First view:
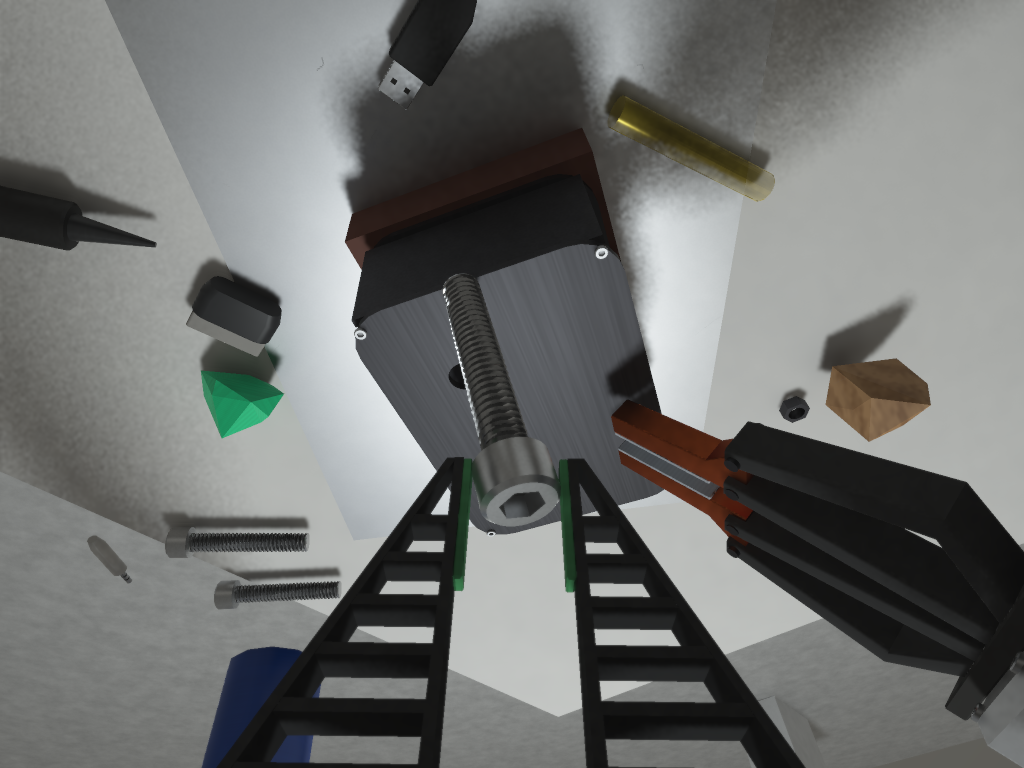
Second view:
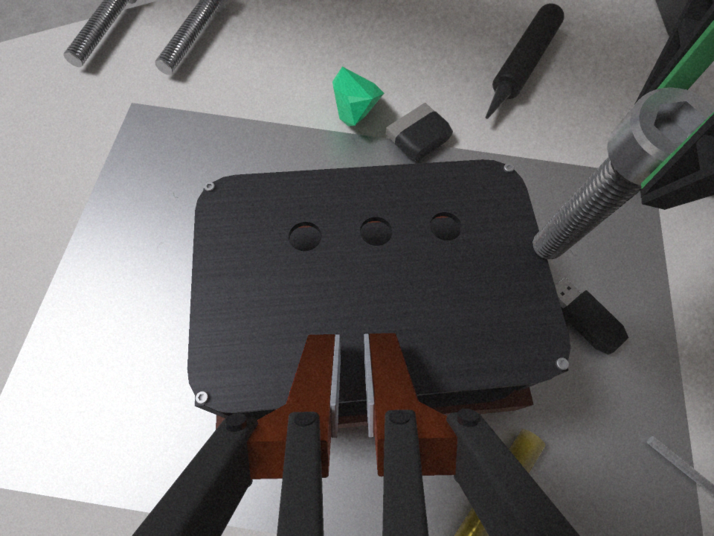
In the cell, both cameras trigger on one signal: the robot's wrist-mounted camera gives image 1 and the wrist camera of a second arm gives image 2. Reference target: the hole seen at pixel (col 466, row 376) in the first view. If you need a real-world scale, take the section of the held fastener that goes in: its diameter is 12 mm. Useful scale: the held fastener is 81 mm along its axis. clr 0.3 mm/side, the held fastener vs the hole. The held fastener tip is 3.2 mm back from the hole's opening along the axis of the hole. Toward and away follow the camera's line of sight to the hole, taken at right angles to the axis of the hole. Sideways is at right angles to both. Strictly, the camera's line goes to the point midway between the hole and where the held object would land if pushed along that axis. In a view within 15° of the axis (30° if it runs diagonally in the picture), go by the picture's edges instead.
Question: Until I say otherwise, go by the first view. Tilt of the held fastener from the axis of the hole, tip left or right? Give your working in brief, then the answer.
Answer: Tip at (460, 288)
50 mm back along its center line: (493, 404)
If it were straight, that would be at (463, 398)
The difference has a component of 30.5 px right
At about 3.99 px/mm, that's 30.5 / 3.99 = 7.6 mm
Its back end leans asin(7.6 / 50) = 9° that way, so its tip points left
Answer: left
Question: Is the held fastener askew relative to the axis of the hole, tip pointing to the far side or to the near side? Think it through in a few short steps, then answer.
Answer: If it were straight, the held fastener would be seen about 33° from end-on
It's seen about 37° from end-on
Its back end leans 37 - 33 = 4° to the far side, so its tip points to the near side
Answer: near side
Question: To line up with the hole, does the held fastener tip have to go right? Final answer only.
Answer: yes
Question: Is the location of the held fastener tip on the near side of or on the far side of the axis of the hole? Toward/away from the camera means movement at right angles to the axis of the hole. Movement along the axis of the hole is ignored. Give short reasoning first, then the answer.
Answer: The first view: tip at (460, 288), hole at (466, 376)
The second view: tip at (548, 245), hole at (445, 226)
Let g be the gap along the axis, d the offset away from the first view's camera, and s the offset to the right in the first view
s ≈ -1.0 mm
In the first view it looks -27.2 mm out along the axis: 0.65 g + 0.76 d = -27.2
In the second view it looks 38.0 mm across the axis (right is positive): -0.99 d + 0.17 s = 38.0
Solving: g = 3.2 mm, d = -38.6 mm
Answer: near side
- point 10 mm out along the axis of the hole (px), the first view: (466, 395)
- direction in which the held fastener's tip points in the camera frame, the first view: [-0.22, -0.70, 0.68]
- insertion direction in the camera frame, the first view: [-0.07, -0.67, 0.74]
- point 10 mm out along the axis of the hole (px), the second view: (451, 213)
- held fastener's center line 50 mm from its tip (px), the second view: (610, 187)
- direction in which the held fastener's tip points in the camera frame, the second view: [0.06, 0.27, 0.96]
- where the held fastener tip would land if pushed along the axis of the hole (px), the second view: (544, 248)
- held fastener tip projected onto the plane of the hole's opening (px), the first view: (460, 282)
